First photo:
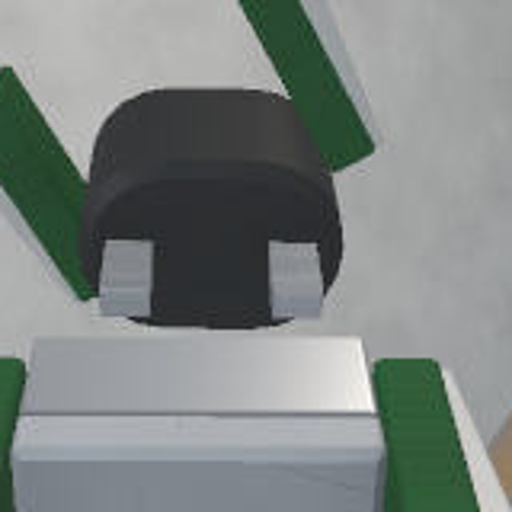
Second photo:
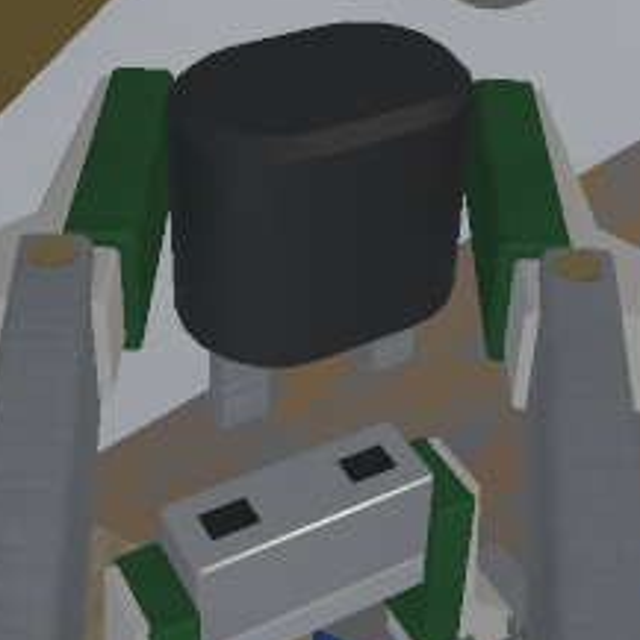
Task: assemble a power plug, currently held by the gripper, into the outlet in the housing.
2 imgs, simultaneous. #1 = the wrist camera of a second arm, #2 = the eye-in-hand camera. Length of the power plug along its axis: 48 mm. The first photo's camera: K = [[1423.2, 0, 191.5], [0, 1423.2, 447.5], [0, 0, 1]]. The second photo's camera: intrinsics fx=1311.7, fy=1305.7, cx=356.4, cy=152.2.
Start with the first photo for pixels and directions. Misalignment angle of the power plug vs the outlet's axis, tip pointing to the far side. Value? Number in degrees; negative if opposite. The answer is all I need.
0

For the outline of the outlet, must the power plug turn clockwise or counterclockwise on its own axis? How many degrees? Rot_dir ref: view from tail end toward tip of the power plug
clockwise, 1 deg

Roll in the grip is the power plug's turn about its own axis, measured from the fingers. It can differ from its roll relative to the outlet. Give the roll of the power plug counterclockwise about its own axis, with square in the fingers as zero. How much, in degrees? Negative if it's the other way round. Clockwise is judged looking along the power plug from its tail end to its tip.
+30
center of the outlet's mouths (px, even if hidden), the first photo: (199, 386)
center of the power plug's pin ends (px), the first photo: (211, 305)
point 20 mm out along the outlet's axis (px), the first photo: (199, 306)
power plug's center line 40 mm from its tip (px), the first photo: (209, 183)
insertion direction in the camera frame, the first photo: [-0.01, 0.54, -0.84]
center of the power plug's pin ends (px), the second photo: (313, 385)
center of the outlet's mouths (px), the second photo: (299, 490)
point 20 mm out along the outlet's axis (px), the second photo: (302, 385)
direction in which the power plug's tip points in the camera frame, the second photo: [-0.04, 0.84, 0.54]
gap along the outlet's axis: 19.6 mm
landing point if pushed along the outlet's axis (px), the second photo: (310, 488)
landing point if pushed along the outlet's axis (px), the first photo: (212, 383)

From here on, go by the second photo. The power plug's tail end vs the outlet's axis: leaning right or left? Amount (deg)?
0 deg
